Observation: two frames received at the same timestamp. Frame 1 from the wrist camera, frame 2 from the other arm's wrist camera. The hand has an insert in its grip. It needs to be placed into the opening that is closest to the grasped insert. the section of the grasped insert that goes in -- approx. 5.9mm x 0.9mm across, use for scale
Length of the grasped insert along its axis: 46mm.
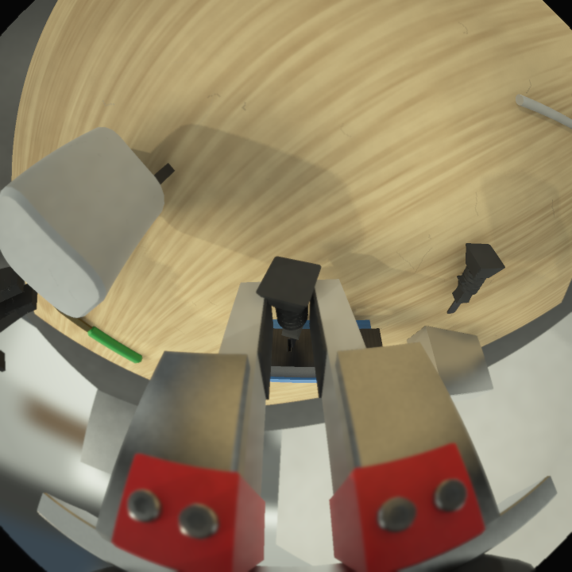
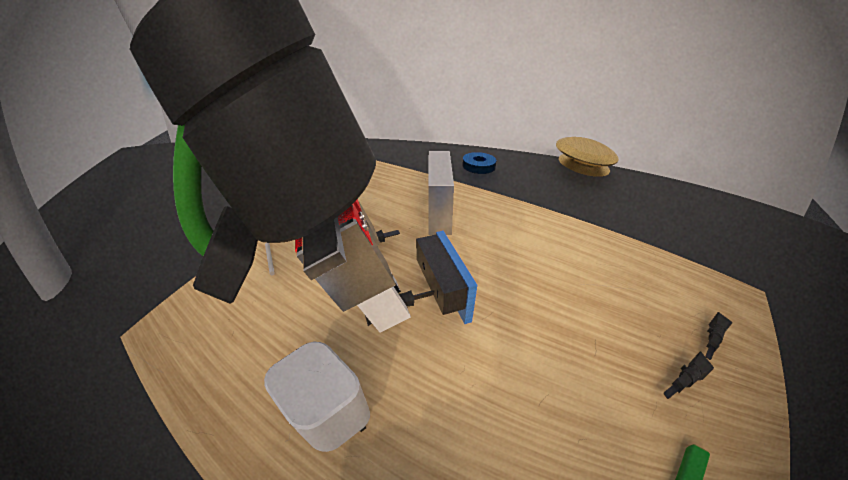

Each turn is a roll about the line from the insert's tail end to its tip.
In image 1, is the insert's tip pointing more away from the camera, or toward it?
away
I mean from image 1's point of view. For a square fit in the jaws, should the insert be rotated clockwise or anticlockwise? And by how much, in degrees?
anticlockwise, 20 deg
